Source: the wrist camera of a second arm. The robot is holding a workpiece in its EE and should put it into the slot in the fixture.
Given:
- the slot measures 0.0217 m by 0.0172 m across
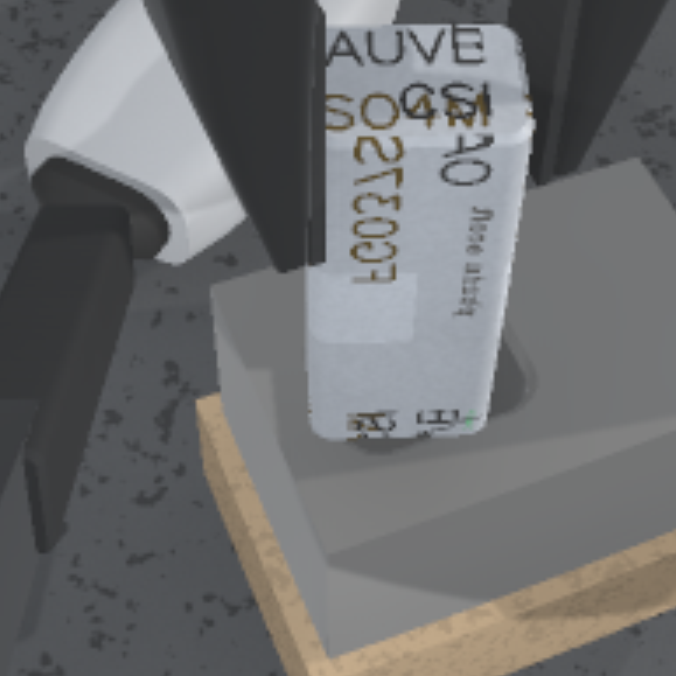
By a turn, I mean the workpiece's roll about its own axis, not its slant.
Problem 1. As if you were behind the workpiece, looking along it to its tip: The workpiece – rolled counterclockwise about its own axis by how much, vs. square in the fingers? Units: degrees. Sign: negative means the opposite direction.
-22
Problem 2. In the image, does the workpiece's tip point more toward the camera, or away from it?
away
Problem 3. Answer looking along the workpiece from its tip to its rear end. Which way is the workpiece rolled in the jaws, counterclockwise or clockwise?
counterclockwise
